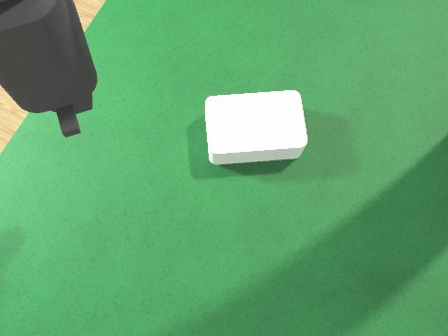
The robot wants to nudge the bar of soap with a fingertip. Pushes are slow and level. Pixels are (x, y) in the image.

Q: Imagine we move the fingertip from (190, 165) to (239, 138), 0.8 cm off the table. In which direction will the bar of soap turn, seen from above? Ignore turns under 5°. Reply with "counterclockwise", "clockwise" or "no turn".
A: no turn
